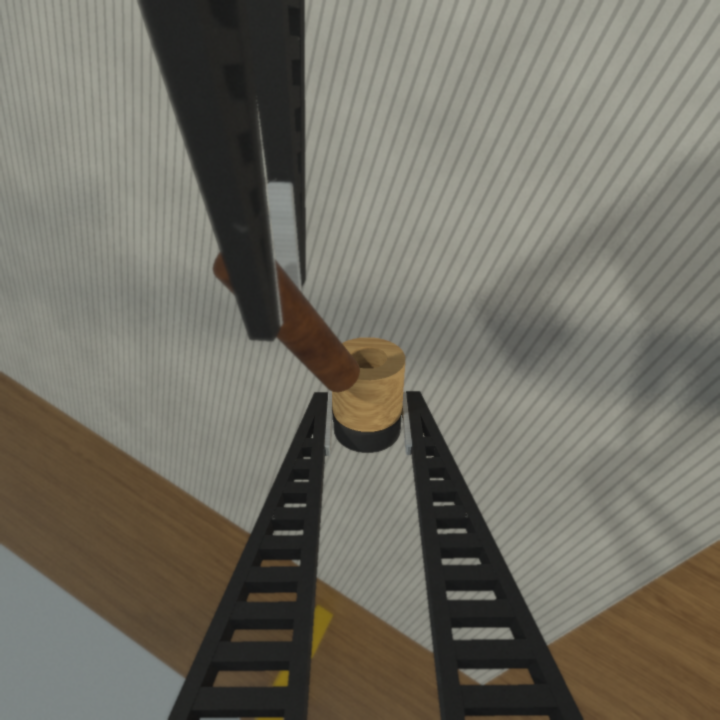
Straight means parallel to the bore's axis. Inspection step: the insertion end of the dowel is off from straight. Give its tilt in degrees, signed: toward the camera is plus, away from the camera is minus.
-23°
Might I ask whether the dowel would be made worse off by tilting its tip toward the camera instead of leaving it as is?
No
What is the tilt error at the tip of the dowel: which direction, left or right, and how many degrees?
Right, 23°
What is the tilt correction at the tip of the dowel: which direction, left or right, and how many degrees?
Left, 23°
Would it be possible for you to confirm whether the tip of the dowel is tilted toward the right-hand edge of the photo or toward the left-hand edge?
It is tilted toward the right-hand edge.
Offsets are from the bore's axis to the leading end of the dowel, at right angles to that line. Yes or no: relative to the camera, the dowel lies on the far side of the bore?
No
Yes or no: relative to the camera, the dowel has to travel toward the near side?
No
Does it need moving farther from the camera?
Yes.
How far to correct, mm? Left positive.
-7.2 mm
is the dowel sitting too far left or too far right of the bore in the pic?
too far left
